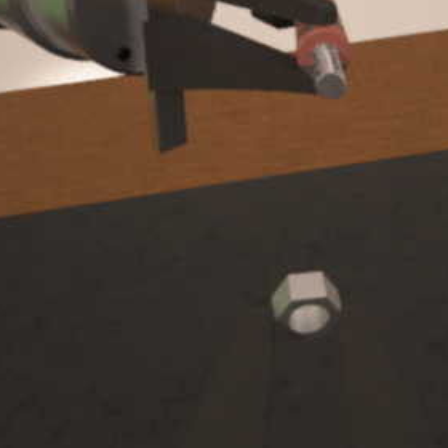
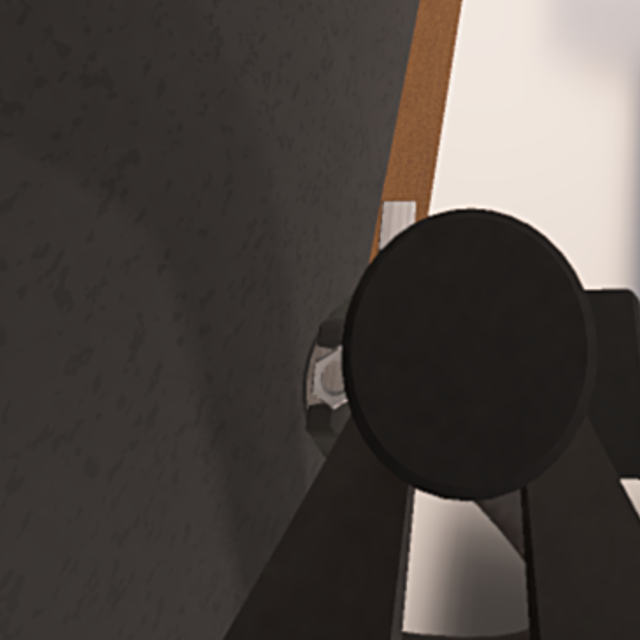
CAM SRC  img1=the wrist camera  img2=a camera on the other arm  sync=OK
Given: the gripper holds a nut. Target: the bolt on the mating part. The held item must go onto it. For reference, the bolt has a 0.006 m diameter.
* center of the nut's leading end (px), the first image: (304,292)
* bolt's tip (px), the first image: (330,86)
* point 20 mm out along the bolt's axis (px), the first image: (340,135)
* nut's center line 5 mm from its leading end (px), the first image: (308,318)
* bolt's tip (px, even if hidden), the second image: (469,345)
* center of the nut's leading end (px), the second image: (336,377)
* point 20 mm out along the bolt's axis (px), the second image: (469,345)
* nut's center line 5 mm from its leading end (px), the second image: (337,373)
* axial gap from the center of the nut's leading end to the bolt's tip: 23 mm
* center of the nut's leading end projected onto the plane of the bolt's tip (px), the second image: (310,383)
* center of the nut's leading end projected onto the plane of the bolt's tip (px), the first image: (300,208)

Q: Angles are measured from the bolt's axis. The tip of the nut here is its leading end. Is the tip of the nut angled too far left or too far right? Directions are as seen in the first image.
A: Too far left

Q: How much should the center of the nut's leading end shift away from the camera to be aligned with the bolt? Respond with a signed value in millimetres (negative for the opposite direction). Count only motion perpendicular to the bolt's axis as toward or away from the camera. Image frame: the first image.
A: -27

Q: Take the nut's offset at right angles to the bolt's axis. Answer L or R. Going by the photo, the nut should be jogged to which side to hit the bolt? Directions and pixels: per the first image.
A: R

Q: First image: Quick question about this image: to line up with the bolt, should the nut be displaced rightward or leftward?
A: It should be displaced rightward.

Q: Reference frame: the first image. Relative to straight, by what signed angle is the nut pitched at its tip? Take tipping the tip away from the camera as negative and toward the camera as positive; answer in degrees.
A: +9°

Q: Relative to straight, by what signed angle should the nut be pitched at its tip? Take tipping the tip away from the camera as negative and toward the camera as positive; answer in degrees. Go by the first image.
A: -9°

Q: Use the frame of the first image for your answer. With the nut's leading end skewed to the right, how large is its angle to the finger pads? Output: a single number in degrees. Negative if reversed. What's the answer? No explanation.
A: -8
